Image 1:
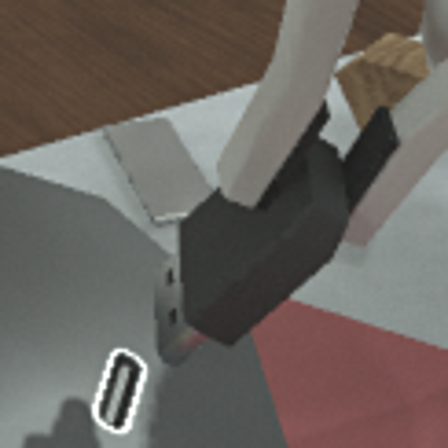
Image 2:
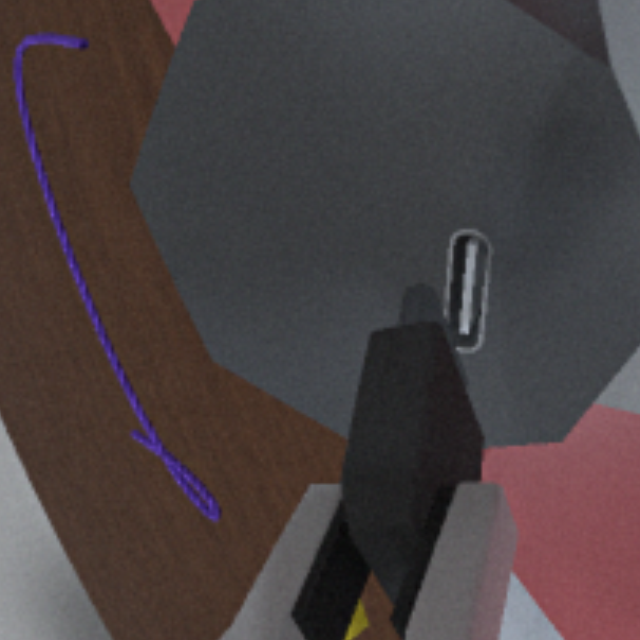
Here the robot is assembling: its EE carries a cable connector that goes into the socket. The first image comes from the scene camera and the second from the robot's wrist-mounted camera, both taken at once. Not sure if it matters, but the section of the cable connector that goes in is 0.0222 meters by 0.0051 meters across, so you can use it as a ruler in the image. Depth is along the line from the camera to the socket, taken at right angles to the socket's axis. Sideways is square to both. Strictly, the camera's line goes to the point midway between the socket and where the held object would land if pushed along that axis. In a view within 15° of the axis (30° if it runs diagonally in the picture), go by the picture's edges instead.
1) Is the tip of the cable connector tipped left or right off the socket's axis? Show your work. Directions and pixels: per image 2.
Tip at [436, 339]
30 mm back along its center line: [414, 495]
If it were straight, that would be at [369, 477]
The difference has a component of 49.1 px right
At about 7.5 px/mm, that's 49.1 / 7.5 = 6.5 mm
Its back end leans asin(6.5 / 30) = 13° that way, so its tip points left
Final answer: left

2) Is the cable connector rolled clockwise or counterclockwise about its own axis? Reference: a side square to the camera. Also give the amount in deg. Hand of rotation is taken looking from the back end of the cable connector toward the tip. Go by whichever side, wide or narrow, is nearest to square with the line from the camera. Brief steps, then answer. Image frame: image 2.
Across its tip, its midline runs from [421, 341] to [452, 336]
Square to the camera, that would run from [420, 336] to [453, 341]
So it's rolled about 23° counterclockwise
Final answer: counterclockwise, 23 degrees

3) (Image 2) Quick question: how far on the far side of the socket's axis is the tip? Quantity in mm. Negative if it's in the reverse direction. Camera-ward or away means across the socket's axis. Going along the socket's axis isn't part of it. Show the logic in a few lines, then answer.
Image 2: tip at [436, 339], socket at [466, 292]
Image 1: tip at [165, 319], socket at [120, 390]
Let g be the gap along the axis, d the offset away from image 2's camera, and s the offset to the right in image 2
s ≈ -0.7 mm
In image 2 it looks 8.1 mm out along the axis: 0.62 g + 0.78 d = 8.1
In image 1 it looks 14.4 mm out along the axis: 0.84 g - 0.54 d - 0.1 s = 14.4
Solving: g = 15.7 mm, d = -2.1 mm
Final answer: -2.1

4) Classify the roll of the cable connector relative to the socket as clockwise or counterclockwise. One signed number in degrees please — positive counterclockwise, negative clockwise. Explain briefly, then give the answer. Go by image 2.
Across its tip, its midline runs from [421, 341] to [452, 336]
Matched to the socket, that would run from [420, 337] to [453, 340]
So it's rolled about 18° counterclockwise
Final answer: 18

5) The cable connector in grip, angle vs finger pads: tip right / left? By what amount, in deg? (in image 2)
left, 10 degrees
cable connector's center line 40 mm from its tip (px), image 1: [317, 183]
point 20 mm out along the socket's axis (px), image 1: [175, 308]
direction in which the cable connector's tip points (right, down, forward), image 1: [-0.68, 0.61, 0.41]
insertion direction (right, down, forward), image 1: [-0.52, 0.77, 0.38]
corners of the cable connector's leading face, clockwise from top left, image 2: [400, 286], [432, 280], [471, 387], [441, 392]
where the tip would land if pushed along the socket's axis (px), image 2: [467, 281]
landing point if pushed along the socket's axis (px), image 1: [122, 383]

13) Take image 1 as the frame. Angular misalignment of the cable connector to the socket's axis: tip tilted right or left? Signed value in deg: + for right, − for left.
-12

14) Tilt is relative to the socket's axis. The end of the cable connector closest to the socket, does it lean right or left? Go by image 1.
It leans left.
